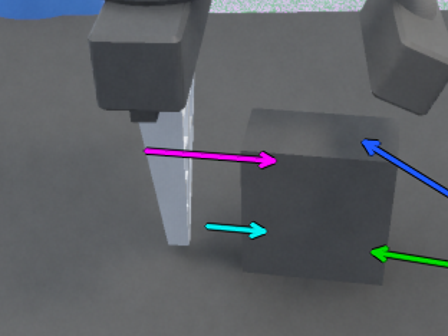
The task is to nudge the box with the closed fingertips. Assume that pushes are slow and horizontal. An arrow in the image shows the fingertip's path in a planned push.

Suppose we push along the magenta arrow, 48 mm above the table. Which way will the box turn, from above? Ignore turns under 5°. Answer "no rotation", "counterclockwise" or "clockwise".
no rotation
